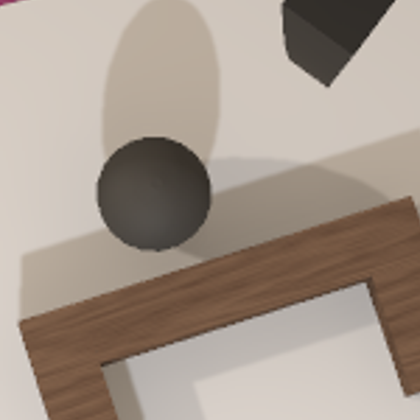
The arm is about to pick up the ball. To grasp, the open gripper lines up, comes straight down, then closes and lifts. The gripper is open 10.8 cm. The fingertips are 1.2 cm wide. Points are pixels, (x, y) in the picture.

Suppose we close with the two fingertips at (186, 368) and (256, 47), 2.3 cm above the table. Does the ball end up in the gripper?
No
